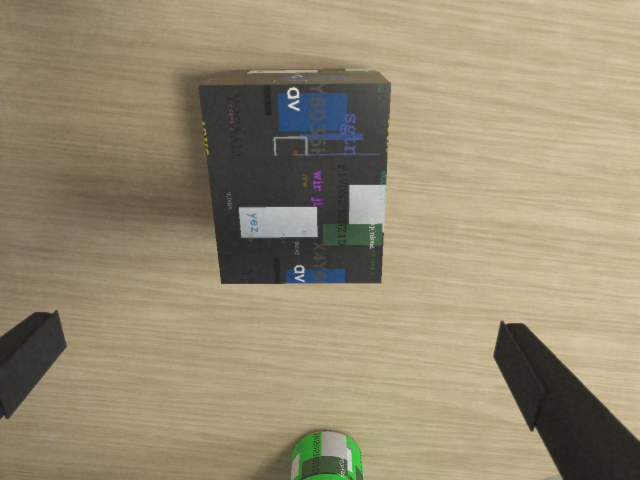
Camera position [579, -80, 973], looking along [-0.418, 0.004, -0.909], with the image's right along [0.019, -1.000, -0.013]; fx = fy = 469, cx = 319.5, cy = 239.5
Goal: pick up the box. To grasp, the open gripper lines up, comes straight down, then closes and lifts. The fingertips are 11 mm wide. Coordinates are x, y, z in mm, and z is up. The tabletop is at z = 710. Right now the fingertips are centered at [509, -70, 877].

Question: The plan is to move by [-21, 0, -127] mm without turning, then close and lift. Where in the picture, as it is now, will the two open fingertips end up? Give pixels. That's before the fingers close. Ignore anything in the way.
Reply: [198, 215] and [407, 220]

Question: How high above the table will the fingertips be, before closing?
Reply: 40 mm

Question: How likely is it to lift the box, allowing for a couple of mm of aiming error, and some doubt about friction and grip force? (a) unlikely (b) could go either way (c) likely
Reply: c

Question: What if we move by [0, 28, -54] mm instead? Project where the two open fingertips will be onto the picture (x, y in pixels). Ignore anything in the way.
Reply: [61, 236] and [365, 243]

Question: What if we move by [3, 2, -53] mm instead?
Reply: [134, 230] and [442, 237]

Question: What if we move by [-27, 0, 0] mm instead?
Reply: [84, 412] and [478, 422]

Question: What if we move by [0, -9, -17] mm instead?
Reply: [126, 293] and [509, 302]

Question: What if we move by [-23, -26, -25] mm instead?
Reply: [201, 344] and [540, 352]
